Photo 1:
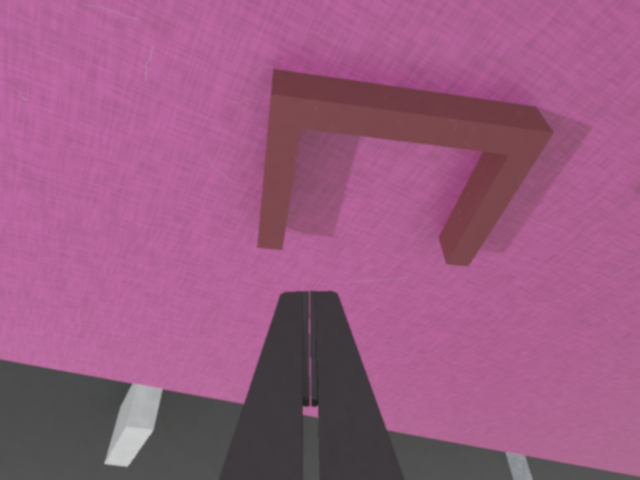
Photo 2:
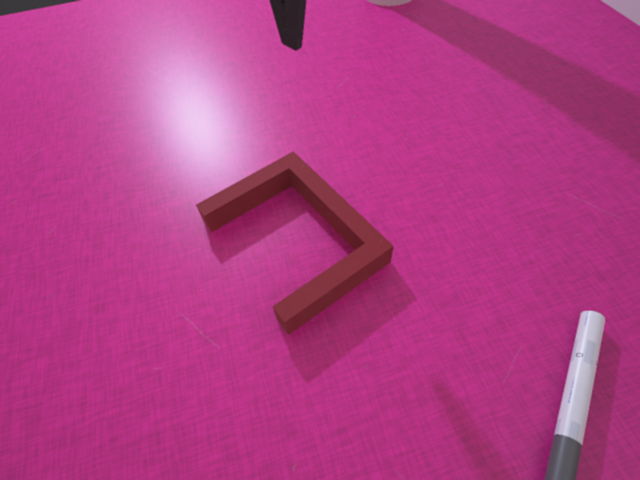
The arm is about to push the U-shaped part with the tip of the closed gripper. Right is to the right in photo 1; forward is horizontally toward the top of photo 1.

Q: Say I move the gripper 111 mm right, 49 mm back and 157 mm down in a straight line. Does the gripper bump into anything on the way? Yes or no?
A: Yes
